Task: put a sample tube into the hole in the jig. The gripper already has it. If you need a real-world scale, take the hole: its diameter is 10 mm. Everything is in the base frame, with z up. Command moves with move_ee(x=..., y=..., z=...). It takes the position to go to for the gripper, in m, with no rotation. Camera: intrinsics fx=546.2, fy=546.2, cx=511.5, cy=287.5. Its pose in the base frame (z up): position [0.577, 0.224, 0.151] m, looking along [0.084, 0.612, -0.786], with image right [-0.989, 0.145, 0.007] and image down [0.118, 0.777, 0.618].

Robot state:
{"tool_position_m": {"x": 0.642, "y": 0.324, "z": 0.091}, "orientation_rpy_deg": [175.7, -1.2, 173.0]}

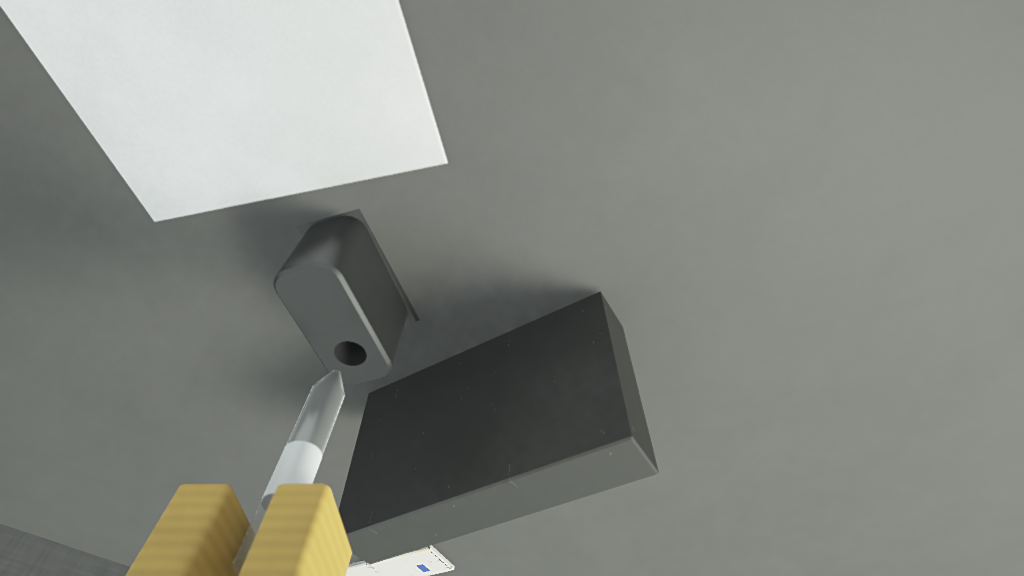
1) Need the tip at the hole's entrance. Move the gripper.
move_ee(x=0.643, y=0.329, z=0.078)
